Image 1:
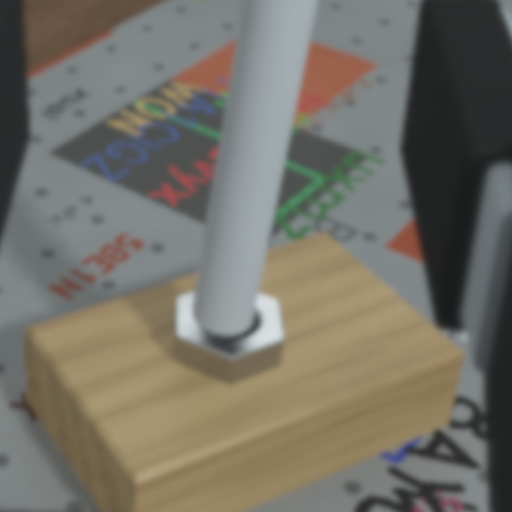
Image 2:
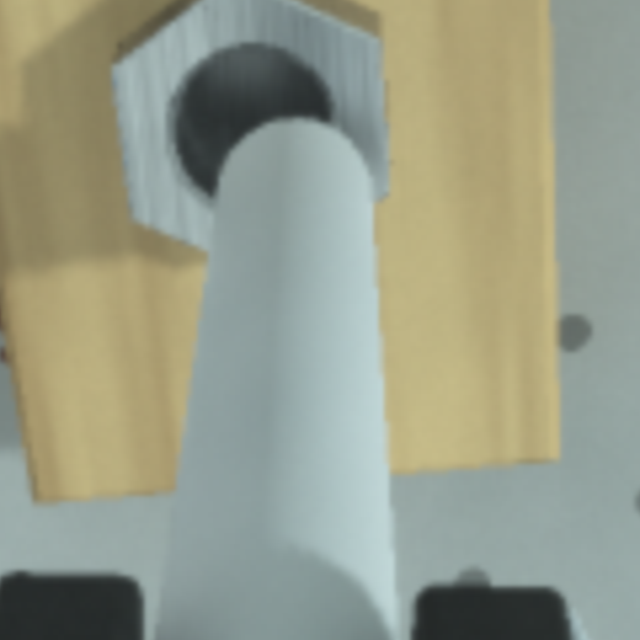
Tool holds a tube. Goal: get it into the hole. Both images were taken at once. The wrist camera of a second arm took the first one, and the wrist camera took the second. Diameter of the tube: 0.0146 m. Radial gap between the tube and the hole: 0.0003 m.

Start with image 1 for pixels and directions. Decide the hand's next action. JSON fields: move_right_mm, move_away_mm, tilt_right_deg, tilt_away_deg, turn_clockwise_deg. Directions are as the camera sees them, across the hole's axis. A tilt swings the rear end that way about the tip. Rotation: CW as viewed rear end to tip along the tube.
{"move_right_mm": 1.7, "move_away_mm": 5.8, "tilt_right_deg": -5, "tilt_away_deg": -1, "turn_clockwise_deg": 0}
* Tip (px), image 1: [222, 315]
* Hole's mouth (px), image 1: [229, 317]
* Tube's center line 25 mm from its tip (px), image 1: [238, 227]
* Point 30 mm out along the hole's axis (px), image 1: [238, 213]
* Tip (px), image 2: [293, 198]
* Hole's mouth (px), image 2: [251, 133]
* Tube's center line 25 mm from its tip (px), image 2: [290, 278]
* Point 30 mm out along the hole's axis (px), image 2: [234, 251]
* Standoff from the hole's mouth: 5.0 mm
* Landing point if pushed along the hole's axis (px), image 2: [295, 179]
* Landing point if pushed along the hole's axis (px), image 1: [220, 332]
